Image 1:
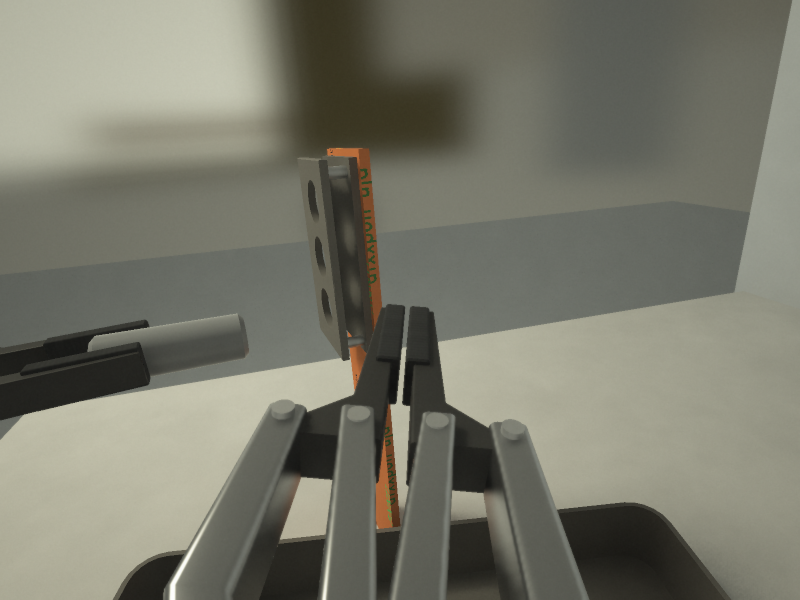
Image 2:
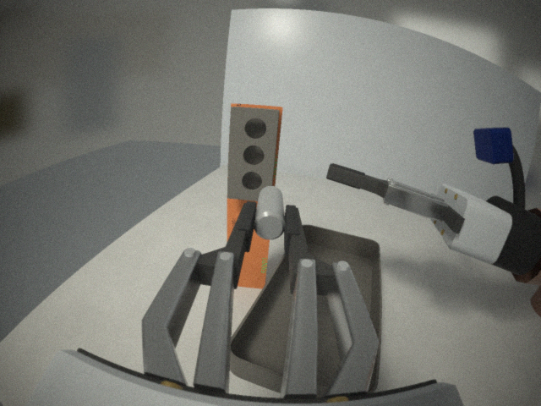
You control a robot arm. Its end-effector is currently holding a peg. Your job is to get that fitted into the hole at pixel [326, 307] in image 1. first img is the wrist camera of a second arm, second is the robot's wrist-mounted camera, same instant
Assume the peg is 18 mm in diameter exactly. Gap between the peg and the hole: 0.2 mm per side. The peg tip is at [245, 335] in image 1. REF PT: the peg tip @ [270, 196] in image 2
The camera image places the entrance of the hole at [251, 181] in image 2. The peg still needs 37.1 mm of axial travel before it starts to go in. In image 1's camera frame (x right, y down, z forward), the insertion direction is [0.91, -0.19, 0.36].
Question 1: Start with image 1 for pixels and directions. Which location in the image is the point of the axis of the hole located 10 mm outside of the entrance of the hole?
[305, 312]

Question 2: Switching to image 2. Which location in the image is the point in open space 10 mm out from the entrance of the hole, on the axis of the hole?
[250, 185]

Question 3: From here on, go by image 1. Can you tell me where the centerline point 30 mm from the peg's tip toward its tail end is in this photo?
[160, 350]

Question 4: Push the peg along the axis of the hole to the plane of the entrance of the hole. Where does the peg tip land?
[337, 316]

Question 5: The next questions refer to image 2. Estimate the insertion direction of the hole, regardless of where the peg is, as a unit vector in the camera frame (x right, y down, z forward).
[0.03, -0.40, 0.92]

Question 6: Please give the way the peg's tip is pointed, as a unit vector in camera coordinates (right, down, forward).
[0.02, -0.36, 0.93]

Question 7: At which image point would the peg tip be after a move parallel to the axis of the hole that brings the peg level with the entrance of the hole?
[272, 181]

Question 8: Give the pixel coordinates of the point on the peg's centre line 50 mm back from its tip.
[269, 226]

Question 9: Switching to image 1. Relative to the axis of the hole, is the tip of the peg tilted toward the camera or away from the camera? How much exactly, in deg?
away, 2 degrees

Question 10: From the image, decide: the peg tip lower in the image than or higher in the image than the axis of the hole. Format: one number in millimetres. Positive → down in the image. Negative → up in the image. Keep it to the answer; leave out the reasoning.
+4.6

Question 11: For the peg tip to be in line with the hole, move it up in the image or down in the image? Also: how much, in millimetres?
up, 4.6 mm

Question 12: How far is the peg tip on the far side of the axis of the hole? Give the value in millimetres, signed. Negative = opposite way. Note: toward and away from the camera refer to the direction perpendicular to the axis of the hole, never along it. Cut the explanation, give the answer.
-17.8

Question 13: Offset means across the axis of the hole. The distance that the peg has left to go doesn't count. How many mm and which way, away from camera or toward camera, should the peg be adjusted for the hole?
17.8 mm away from the camera.

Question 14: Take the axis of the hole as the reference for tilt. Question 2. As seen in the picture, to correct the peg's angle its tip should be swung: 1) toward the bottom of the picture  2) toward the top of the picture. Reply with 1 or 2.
2

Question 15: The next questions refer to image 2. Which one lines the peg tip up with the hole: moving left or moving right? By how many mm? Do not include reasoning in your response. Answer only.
left, 17.9 mm

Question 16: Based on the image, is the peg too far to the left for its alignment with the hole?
No
